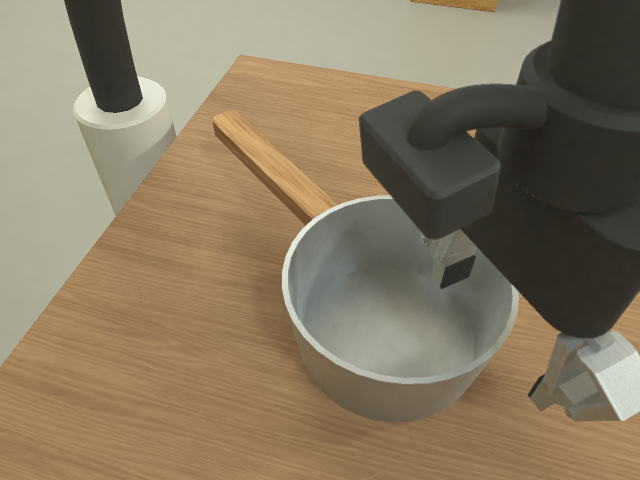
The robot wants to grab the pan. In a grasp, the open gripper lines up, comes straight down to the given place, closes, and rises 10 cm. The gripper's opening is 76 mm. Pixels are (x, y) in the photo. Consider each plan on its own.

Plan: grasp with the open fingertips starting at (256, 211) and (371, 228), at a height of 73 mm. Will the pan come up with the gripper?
No.

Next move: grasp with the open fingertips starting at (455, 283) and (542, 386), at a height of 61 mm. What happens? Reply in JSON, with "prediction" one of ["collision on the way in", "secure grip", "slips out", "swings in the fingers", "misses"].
{"prediction": "swings in the fingers"}

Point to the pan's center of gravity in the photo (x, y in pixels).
(382, 305)
